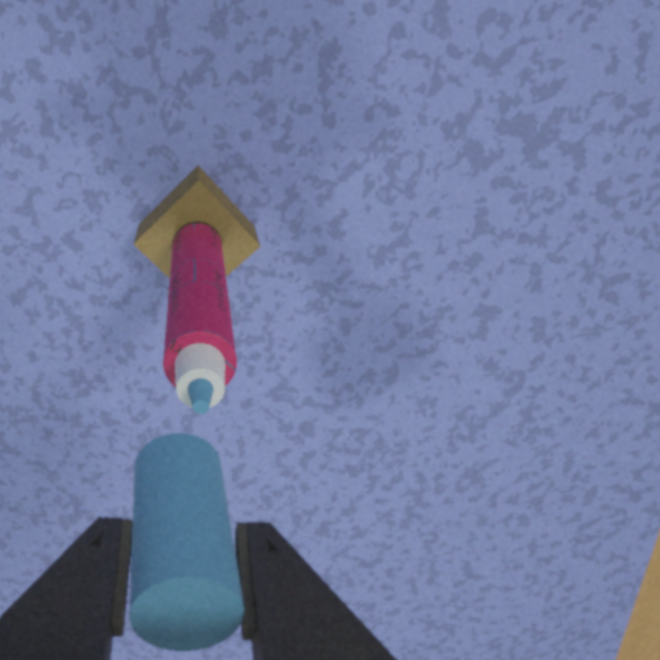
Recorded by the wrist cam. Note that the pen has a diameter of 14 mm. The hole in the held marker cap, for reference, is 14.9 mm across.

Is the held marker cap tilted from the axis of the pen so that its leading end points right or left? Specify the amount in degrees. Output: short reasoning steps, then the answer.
Leading end at [177, 466]
30 mm back along its center line: [184, 578]
If it were straight, that would be at [174, 579]
The difference has a component of 10.3 px right
At about 5.75 px/mm, that's 10.3 / 5.75 = 1.8 mm
Its tail end leans asin(1.8 / 30) = 3° that way, so its leading end points left
=> left, 3 deg

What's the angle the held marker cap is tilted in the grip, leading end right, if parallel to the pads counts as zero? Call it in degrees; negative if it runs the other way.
-3

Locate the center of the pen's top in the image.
[200, 407]

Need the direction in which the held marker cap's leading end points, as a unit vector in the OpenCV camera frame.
[-0.04, -0.52, 0.85]

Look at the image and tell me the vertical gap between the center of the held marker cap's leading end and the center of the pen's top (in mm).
24.1 mm

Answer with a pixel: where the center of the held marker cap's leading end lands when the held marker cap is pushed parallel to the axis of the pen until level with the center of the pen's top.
[179, 404]

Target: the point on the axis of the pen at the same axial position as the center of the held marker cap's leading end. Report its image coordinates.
[202, 470]
